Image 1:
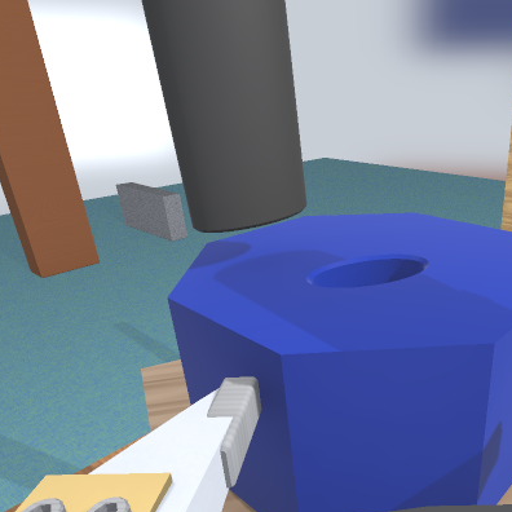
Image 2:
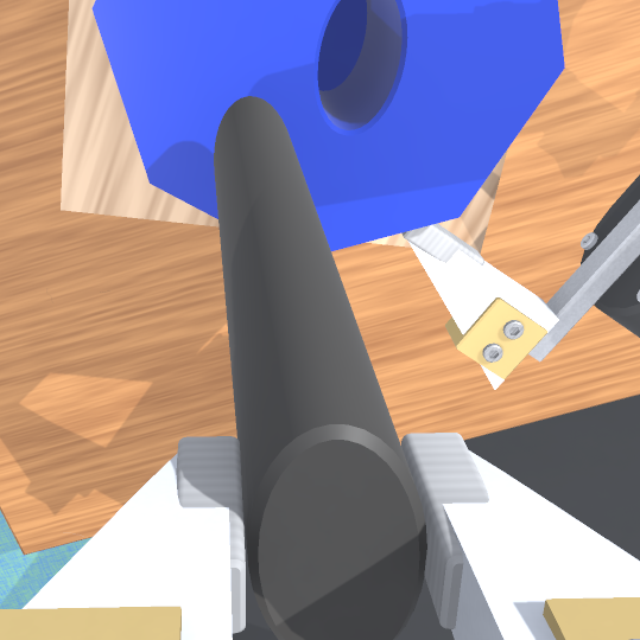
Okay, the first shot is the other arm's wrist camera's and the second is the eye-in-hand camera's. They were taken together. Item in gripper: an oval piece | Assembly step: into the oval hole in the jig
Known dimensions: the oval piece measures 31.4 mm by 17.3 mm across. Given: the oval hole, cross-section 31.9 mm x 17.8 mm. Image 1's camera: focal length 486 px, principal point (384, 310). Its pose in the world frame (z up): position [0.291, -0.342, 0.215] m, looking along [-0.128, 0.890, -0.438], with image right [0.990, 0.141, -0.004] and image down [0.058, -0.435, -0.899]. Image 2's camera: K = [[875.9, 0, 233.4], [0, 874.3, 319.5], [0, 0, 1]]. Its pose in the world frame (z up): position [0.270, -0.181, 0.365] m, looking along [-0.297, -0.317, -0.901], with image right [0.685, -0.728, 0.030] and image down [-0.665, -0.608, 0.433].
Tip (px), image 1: (253, 217)
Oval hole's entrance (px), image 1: (370, 269)
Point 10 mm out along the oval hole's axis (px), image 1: (369, 232)
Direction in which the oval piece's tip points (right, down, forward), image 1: [0.03, 0.88, 0.47]
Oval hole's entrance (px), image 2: (360, 58)
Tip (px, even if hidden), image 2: (254, 167)
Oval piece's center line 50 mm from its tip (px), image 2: (275, 264)
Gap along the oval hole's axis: 11.8 mm
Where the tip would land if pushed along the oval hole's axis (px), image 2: (251, 153)
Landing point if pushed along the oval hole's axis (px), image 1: (258, 260)
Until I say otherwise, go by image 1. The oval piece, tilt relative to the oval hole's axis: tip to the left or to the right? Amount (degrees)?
Right, 1.8 deg
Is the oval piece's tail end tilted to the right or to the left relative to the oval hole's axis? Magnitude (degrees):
Left, 1.8 deg
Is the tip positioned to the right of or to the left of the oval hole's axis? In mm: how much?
Left, 28.9 mm
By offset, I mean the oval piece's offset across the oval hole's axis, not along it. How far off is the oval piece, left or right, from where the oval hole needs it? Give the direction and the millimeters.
28.9 mm left
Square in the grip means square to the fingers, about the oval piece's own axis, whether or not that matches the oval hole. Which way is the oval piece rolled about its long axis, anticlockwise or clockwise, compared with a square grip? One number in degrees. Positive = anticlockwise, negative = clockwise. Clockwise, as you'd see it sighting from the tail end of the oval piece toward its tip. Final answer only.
5.4
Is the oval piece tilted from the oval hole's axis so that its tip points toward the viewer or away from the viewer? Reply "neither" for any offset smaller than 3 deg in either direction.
neither
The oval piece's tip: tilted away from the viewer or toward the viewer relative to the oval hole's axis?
Away
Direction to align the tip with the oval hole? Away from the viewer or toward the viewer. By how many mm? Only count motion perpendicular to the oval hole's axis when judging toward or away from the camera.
Toward, 11.8 mm
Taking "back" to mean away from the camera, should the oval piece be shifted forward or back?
forward
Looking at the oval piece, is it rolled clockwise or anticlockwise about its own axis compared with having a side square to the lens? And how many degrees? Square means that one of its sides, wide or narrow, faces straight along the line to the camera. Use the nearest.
Anticlockwise, 25.0 deg
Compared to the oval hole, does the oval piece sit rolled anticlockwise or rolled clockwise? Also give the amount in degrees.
Anticlockwise, 12.8 deg
